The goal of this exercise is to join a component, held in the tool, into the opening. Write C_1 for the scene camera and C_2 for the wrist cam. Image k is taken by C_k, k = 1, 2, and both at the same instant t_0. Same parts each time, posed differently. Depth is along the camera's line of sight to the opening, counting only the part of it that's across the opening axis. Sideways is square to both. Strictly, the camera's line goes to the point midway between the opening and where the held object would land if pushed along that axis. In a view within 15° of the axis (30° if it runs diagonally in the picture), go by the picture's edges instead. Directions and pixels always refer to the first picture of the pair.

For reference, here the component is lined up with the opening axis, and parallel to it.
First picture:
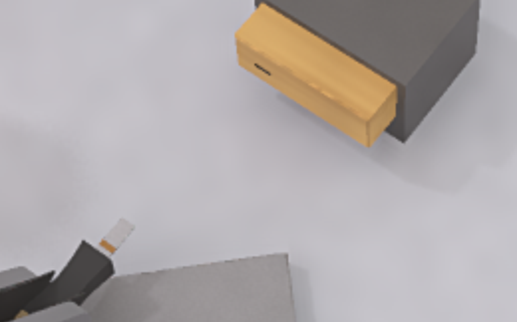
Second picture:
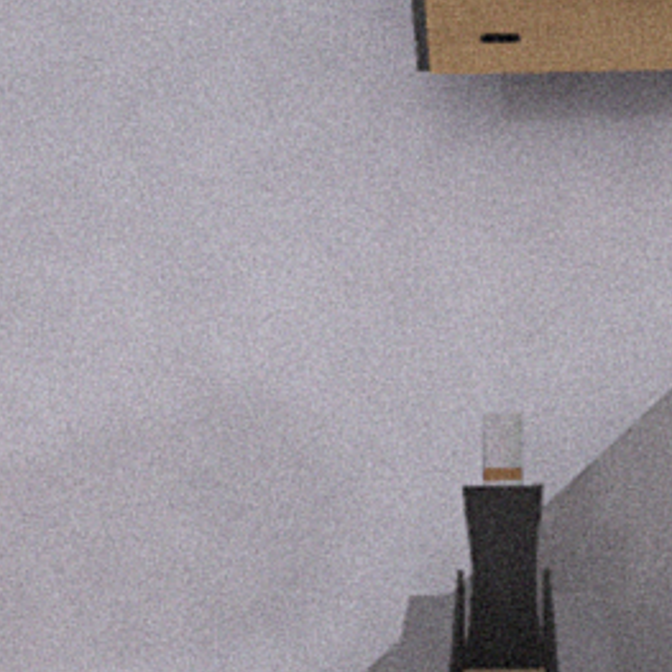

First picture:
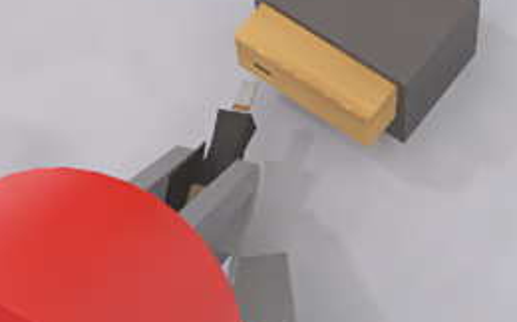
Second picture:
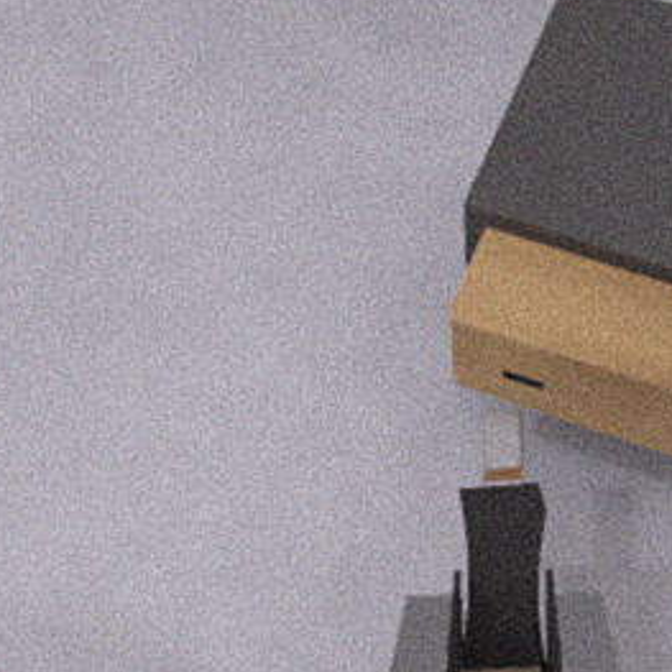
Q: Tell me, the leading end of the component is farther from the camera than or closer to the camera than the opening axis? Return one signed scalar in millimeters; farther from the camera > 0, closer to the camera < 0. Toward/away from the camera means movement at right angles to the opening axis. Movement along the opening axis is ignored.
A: +1.3

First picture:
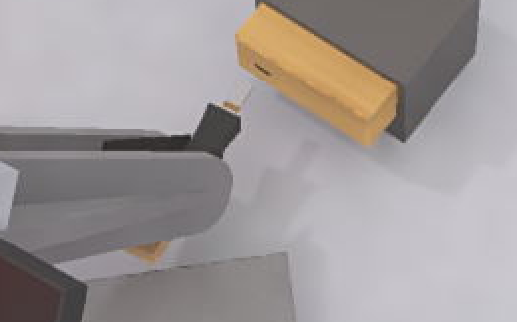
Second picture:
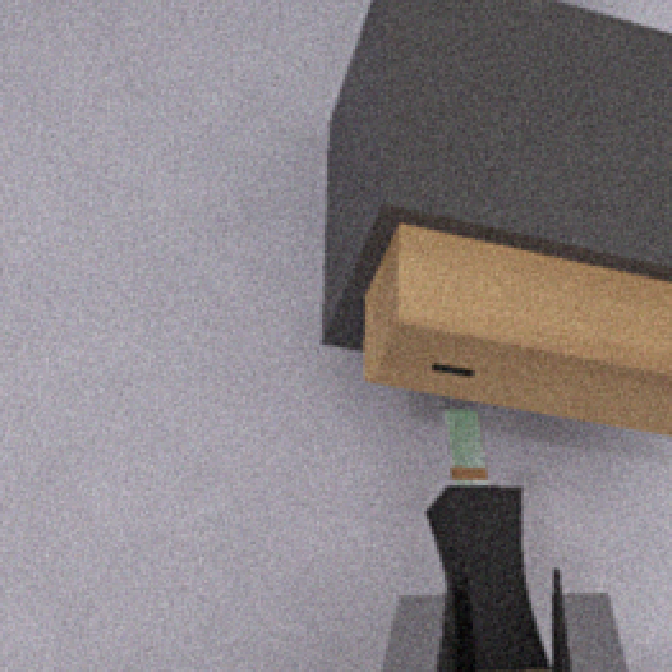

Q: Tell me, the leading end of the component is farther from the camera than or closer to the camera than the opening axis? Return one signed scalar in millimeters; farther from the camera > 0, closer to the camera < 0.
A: -2.2

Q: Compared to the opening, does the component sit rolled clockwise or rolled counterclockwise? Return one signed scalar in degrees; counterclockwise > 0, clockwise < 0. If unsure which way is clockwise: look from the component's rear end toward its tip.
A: -2

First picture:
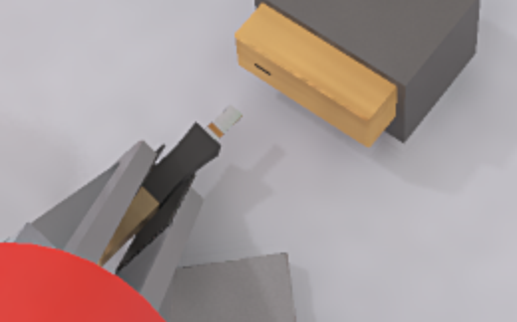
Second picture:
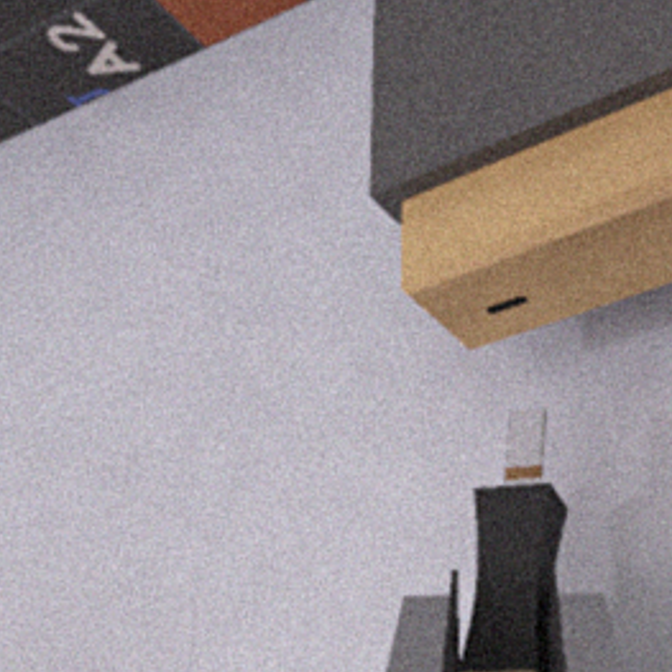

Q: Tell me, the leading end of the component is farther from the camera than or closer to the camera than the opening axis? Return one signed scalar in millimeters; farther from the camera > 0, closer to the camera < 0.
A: +3.9

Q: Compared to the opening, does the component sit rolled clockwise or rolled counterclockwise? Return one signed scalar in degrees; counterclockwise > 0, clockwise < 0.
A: -12

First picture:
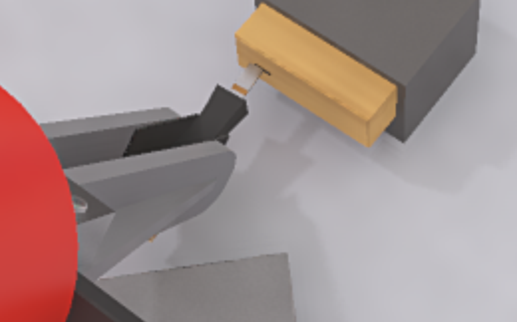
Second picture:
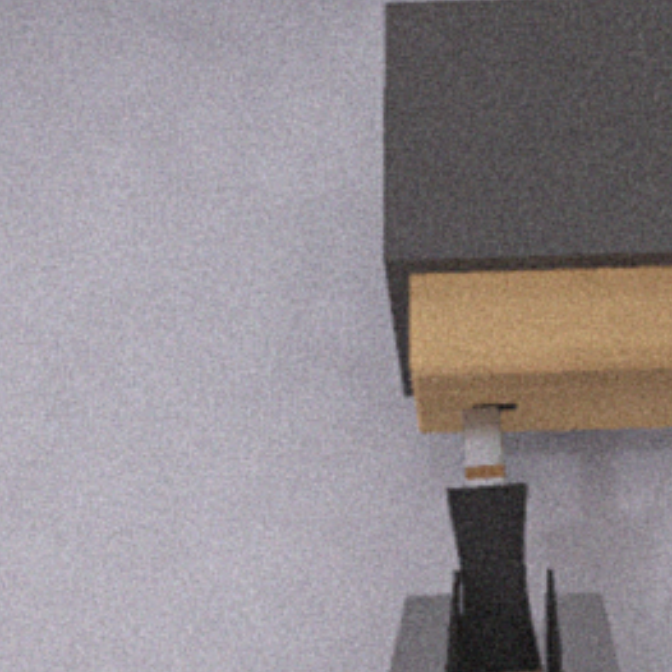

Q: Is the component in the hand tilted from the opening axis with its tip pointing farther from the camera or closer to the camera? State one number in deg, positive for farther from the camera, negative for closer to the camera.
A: -2

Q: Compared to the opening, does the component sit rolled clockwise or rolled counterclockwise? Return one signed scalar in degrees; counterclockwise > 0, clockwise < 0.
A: 0

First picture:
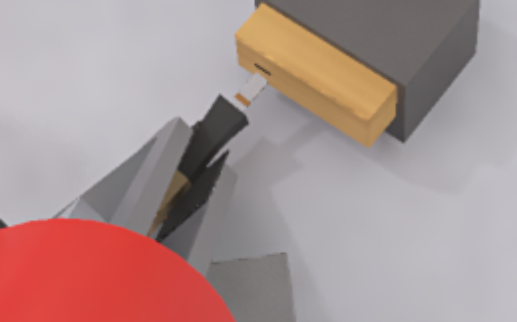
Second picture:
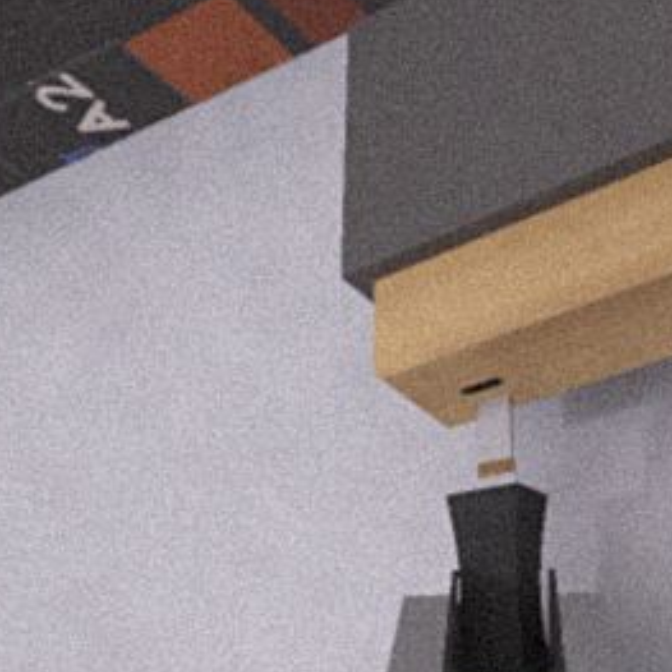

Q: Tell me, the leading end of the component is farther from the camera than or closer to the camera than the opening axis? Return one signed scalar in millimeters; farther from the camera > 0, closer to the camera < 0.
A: +0.5

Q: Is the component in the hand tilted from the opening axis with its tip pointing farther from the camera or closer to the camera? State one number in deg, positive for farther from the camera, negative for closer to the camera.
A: -12
